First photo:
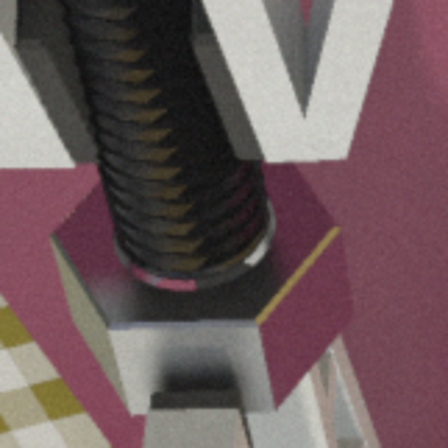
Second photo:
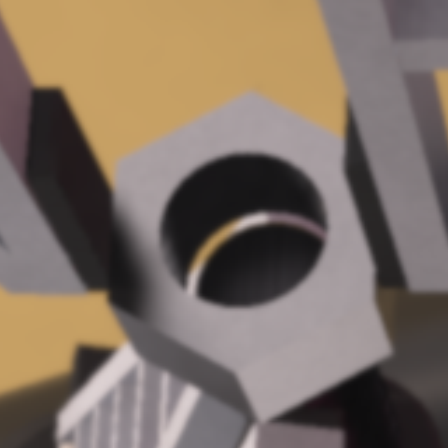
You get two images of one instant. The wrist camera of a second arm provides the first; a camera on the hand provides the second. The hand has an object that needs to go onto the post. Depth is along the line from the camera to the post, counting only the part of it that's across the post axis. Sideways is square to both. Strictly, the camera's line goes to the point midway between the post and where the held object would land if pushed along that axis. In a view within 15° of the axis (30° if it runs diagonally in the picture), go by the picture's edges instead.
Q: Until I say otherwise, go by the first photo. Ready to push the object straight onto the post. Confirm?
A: Yes. It's lined up and straight, so guide it straight on.
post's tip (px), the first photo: (194, 226)
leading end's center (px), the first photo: (194, 228)
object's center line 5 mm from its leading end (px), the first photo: (206, 282)
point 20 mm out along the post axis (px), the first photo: (240, 427)
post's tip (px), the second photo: (269, 288)
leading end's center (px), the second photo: (268, 288)
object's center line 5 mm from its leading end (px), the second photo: (254, 254)
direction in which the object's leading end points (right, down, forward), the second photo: [0.05, 0.29, 0.96]
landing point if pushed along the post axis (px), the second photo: (269, 289)
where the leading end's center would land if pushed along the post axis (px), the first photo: (193, 226)
